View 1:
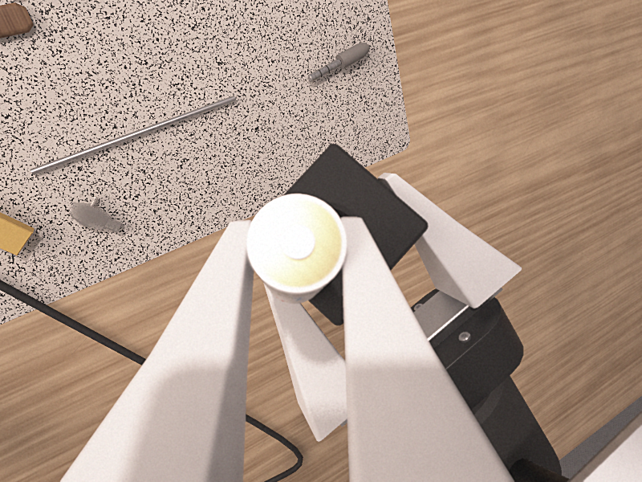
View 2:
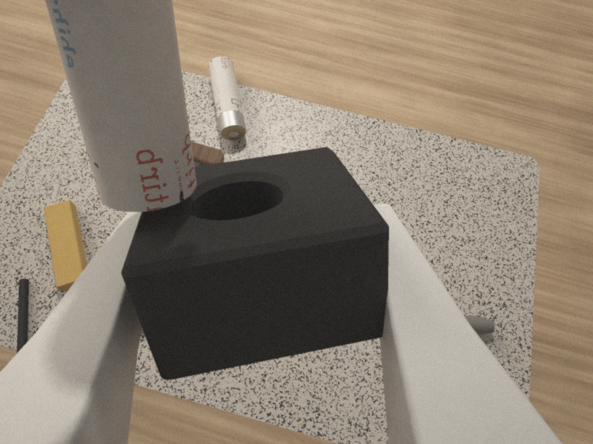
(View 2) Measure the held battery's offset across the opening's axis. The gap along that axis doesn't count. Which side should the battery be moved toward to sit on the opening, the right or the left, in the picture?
right

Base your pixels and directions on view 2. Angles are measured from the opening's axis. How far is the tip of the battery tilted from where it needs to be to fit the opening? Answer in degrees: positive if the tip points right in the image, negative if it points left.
-5°

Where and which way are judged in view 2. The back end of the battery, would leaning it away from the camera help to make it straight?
Yes

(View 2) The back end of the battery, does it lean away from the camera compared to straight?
No

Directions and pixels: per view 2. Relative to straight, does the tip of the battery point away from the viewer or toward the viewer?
away
